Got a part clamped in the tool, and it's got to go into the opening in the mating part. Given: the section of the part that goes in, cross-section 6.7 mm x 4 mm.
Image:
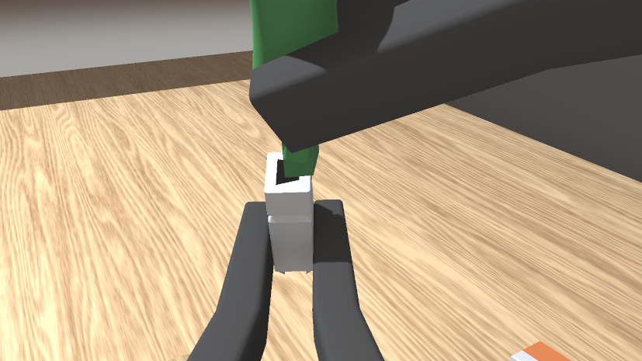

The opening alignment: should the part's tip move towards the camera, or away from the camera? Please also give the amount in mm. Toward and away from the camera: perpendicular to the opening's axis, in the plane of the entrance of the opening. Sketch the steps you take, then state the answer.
Leading end at [302, 163], opening at [288, 171]
Gap along the axis ≈ 16.8 mm
Pushed straight in, it lands at [308, 239]
Its miss has a component of 69.3 px towards the camera
Scale that way ≈ 4.14 px/mm
Offset = 69.3 / 4.14 = 16.7 mm
Answer: 16.7 mm away
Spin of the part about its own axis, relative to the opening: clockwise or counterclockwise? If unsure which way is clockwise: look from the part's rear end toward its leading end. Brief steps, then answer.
Across its leading end, its midline runs from [289, 161] to [316, 164]
Matched to the opening, that would run from [289, 163] to [316, 162]
So it's rolled about 10° clockwise
Answer: Clockwise
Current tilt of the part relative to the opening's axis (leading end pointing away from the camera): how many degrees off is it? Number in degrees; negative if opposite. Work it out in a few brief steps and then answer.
Leading end at [302, 163]
20 mm back along its center line: [296, 51]
If it were straight, that would be at [294, 43]
The difference has a component of 7.5 px towards the camera
At about 4.3 px/mm, that's 7.5 / 4.3 = 1.7 mm
Its rear end leans asin(1.7 / 20) = 5° that way, so its leading end points away from the camera
Answer: 5
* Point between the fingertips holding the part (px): [275, 64]
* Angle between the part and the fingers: 63°
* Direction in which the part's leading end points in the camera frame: [0.03, 0.69, 0.73]
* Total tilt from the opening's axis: 5°
